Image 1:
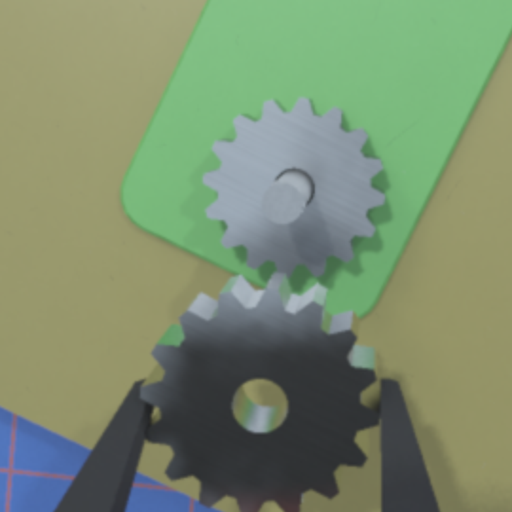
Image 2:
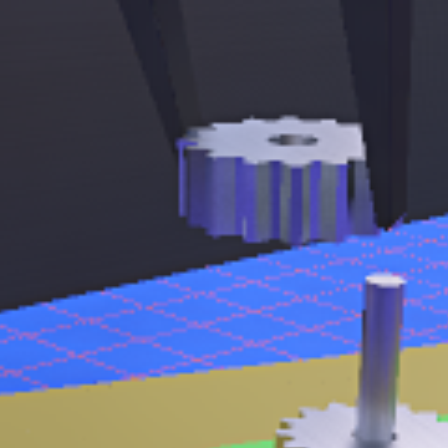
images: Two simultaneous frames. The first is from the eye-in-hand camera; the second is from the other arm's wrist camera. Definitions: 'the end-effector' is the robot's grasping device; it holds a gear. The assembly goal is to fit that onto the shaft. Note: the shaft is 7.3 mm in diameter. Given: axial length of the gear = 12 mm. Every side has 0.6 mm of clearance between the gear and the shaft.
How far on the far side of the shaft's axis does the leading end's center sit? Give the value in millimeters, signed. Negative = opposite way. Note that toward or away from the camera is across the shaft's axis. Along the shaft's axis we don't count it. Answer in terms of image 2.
-22

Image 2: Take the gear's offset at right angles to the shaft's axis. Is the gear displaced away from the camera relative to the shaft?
No

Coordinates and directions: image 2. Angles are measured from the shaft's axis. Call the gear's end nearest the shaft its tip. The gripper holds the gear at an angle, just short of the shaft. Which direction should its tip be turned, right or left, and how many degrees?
Left, 2 degrees

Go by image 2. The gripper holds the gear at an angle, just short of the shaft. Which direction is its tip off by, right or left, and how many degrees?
Right, 2 degrees

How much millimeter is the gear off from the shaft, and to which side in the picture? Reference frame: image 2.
17 mm to the left

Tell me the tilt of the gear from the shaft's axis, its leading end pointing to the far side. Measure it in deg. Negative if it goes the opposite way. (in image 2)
1

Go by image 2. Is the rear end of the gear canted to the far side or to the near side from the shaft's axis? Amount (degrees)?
1° to the near side
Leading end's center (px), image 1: (268, 382)
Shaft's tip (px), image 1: (282, 203)
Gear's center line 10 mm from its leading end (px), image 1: (261, 401)
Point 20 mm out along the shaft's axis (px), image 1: (272, 215)
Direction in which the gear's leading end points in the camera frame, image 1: [0.01, -0.15, 0.99]
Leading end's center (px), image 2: (291, 215)
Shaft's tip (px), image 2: (385, 279)
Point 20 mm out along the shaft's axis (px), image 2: (392, 170)
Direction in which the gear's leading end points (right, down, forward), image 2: [-0.03, 0.94, 0.34]
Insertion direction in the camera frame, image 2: [-0.06, 0.95, 0.32]
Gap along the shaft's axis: 16 mm
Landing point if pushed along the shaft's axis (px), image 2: (287, 309)
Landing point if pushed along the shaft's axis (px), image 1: (276, 359)
